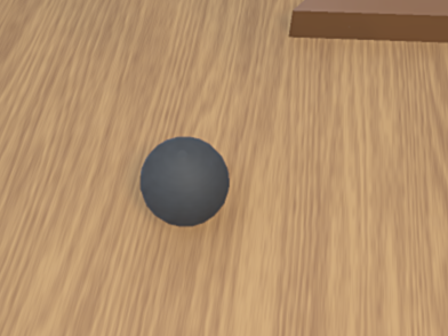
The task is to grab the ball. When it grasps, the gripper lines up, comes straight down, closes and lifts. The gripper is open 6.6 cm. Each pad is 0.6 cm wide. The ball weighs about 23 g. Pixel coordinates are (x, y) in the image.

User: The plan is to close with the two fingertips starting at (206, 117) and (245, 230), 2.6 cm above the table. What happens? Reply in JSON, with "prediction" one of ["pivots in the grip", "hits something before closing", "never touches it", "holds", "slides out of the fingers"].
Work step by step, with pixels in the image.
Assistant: Way in: clear.
The fingers overlap it by 0.8 cm from their tips.
They meet a corner or a slope.
That's too steep for friction to hold.
Answer: {"prediction": "slides out of the fingers"}
